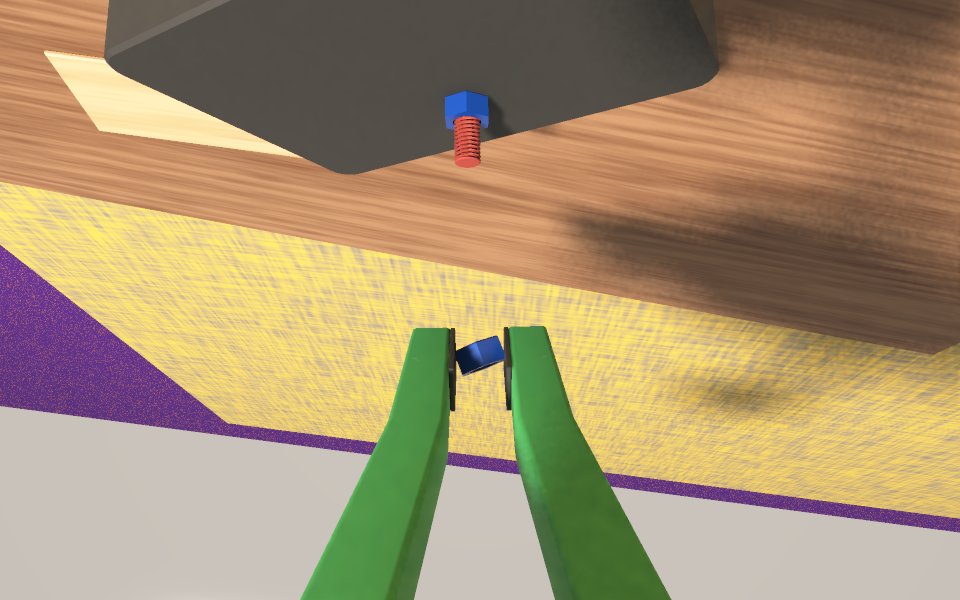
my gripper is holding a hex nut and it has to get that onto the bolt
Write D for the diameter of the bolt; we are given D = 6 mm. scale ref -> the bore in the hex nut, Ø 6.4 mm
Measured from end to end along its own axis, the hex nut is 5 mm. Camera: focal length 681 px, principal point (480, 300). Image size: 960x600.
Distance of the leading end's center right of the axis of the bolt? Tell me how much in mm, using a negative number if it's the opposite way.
+1.1
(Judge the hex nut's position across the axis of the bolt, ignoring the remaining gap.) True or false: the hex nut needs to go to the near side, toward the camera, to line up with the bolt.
False
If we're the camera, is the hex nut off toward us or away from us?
toward us
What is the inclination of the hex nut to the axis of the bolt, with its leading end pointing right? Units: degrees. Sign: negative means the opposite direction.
-20
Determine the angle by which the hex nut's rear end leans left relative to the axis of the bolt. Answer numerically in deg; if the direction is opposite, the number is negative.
-20
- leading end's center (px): (475, 344)
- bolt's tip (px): (467, 163)
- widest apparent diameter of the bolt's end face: 26 px
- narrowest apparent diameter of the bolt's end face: 10 px
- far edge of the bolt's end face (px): (467, 168)
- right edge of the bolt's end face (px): (480, 163)
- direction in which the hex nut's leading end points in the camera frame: [-0.36, -0.92, 0.17]
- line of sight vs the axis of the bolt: 68°
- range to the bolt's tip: 15.5 cm
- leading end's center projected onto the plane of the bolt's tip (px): (472, 159)
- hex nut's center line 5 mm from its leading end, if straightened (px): (475, 368)
